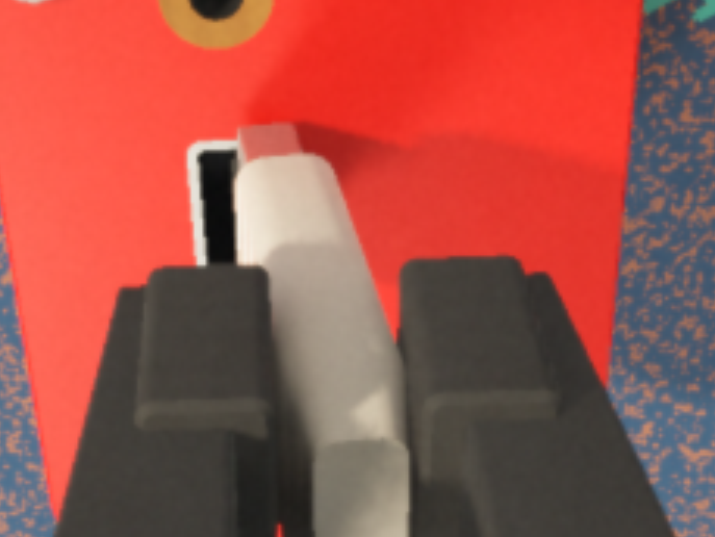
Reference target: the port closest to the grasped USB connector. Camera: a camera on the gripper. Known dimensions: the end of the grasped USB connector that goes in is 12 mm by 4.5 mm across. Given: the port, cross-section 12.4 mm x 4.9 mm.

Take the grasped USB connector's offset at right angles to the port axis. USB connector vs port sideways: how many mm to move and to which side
2.9 mm, left

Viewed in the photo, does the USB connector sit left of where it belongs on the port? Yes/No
No

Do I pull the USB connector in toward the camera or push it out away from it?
Push it out away from the camera, 3.0 mm.

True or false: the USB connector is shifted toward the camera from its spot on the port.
True

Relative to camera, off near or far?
Near

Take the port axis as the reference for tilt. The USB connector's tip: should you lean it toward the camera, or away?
toward

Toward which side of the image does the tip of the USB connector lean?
Left
